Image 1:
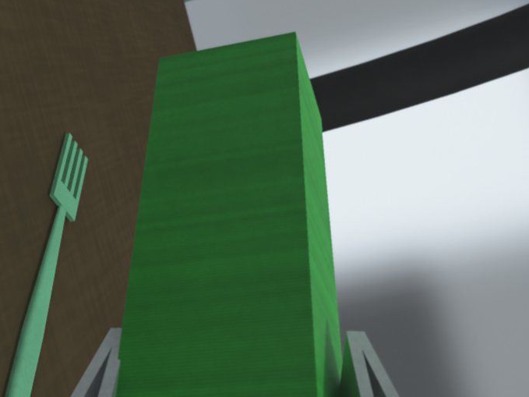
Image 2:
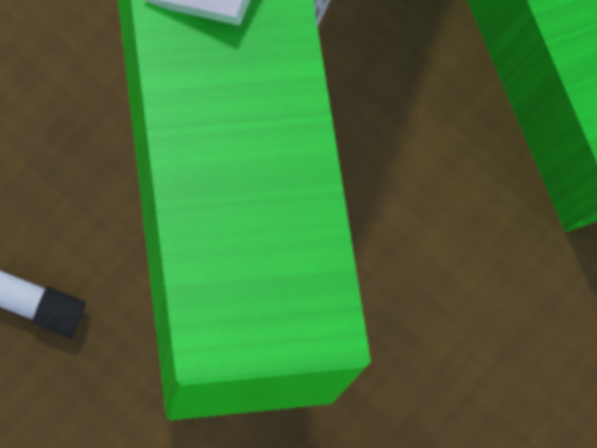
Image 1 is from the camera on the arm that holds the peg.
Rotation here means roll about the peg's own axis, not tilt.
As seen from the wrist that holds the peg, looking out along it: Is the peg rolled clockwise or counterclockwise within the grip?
Counterclockwise
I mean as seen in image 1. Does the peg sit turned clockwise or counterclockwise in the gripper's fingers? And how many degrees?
17° counterclockwise
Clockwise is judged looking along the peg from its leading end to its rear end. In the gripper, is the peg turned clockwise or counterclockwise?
Clockwise
